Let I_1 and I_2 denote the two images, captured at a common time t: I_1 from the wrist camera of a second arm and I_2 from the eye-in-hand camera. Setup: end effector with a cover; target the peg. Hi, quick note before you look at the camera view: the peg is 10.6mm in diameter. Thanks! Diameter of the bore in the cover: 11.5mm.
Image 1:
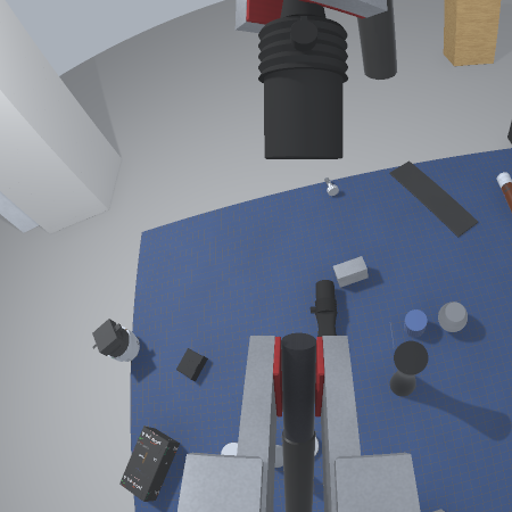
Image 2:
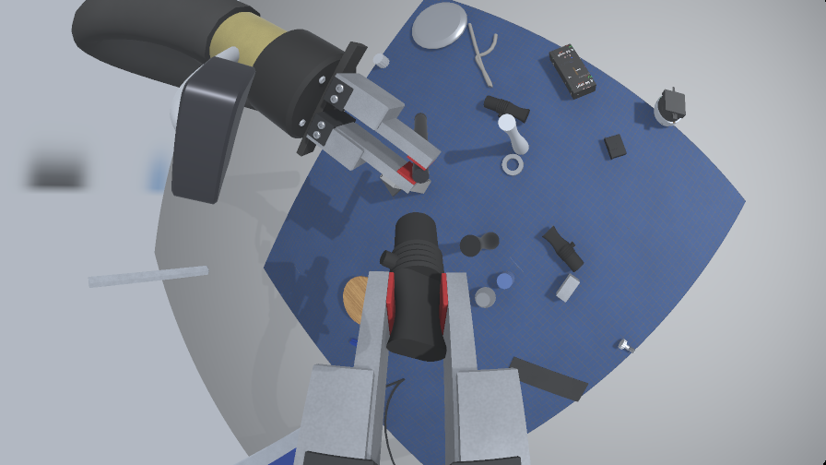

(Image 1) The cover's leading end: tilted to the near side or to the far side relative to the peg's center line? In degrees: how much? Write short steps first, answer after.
Leading end at (303, 158)
30 mm back along its center line: (303, 46)
If it were straight, that would be at (303, 45)
The difference has a component of 1.1 px to the far side
At about 1.1 px/mm, that's 1.1 / 1.1 = 1.0 mm
Its back end leans asin(1.0 / 30) = 2° that way, so its leading end points to the near side
=> near side, 2 degrees

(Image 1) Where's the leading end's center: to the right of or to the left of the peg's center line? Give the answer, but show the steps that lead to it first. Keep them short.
Leading end at (303, 158), peg at (298, 341)
Gap along the axis ≈ 52.5 mm
Pushed straight on, it lands at (303, 344)
Its miss has a component of 4.3 px right
Scale that way ≈ 3.38 px/mm
Offset = 4.3 / 3.38 = 1.3 mm
=> right

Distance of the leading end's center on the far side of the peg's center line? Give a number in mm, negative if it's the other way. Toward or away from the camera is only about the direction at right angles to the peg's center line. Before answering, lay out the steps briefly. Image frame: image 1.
Image 1: leading end at (303, 158), peg at (298, 341)
Image 2: leading end at (415, 228), peg at (420, 176)
Let g be the gap along the axis, d the offset away from image 1's camera, and s the offset to the right in image 1
s ≈ 1.3 mm
In image 1 it looks 45.0 mm out along the axis: 0.88 g + 0.48 d = 45.0
In image 2 it looks -2.3 mm across the axis (right is positive): 0.84 d - 0.55 s = -2.3
Solving: g = 52.2 mm, d = -1.9 mm
=> -1.9
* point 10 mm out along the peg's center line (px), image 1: (298, 310)
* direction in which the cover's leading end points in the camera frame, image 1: [0.01, 0.95, 0.31]
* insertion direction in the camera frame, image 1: [0.00, 0.94, 0.34]
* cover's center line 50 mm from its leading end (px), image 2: (417, 315)
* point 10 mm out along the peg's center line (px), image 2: (420, 184)
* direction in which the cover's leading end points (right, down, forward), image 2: [0.00, -0.64, 0.77]
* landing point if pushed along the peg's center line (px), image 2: (417, 176)
